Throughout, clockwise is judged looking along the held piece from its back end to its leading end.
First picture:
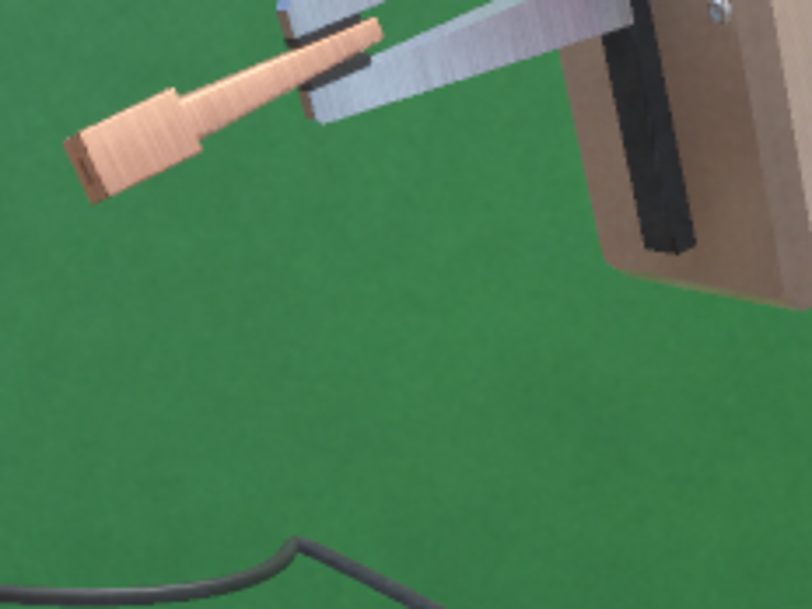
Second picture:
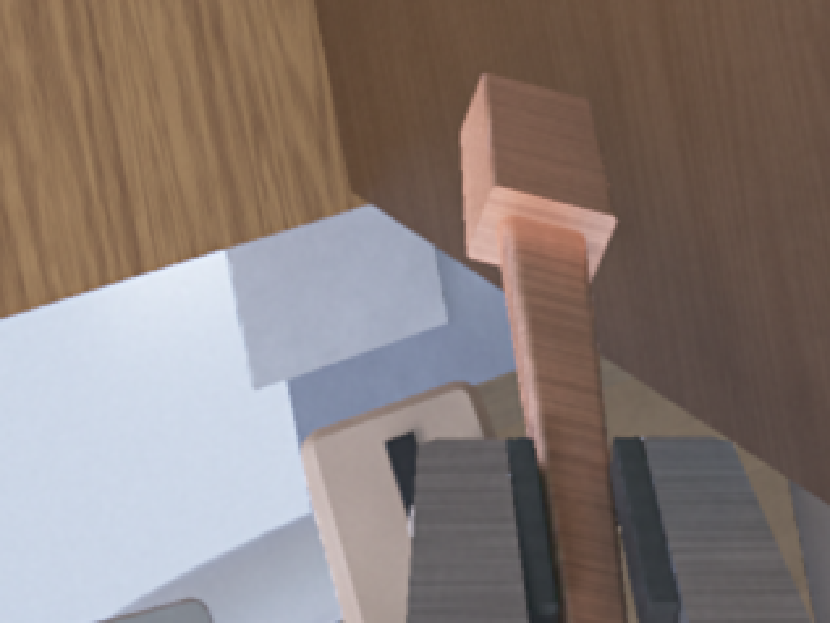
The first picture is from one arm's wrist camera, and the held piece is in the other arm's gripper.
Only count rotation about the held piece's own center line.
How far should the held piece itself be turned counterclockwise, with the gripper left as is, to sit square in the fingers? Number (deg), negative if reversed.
16
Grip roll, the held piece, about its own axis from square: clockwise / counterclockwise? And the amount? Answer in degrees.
16 degrees clockwise
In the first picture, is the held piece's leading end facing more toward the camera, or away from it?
toward
